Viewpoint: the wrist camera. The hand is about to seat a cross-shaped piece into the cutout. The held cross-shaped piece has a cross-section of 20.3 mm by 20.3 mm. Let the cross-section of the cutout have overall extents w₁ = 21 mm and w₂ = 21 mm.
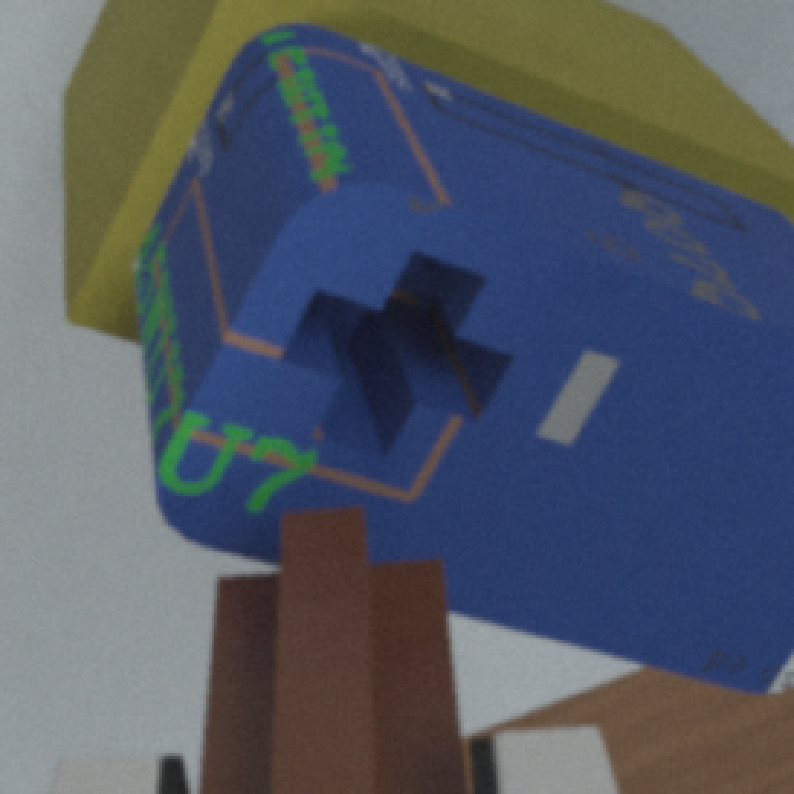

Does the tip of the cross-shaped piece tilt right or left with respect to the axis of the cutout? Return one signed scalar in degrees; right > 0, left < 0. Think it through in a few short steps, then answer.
Tip at (333, 589)
10 mm back along its center line: (334, 678)
If it were straight, that would be at (354, 674)
The difference has a component of 20.4 px left
At about 11.89 px/mm, that's 20.4 / 11.89 = 1.7 mm
Its rear end leans asin(1.7 / 10) = 10° that way, so its tip points right
Final answer: 10
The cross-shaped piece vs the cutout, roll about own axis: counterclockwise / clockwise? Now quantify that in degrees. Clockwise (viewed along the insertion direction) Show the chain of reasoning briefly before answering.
Across its tip, its midline runs from (233, 597) to (434, 582)
Matched to the cutout, that would run from (242, 555) to (422, 623)
So it's rolled about 32° counterclockwise
Final answer: counterclockwise, 32°
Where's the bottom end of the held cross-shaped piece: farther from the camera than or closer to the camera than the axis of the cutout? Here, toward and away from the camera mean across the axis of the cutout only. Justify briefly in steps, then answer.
Tip at (333, 589), cutout at (398, 358)
Gap along the axis ≈ 6.8 mm
Pushed straight in, it lands at (320, 538)
Its miss has a component of 146.5 px farther from the camera
Scale that way ≈ 8.62 px/mm
Offset = 146.5 / 8.62 = 17.0 mm
Final answer: farther
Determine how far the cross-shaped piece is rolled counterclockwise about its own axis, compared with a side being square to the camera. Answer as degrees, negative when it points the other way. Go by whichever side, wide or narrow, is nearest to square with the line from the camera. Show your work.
Across its tip, its midline runs from (233, 597) to (434, 582)
Square to the camera, that would run from (232, 591) to (434, 588)
So it's rolled about 5° counterclockwise
Final answer: 5
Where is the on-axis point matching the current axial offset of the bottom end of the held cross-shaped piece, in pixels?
(416, 402)
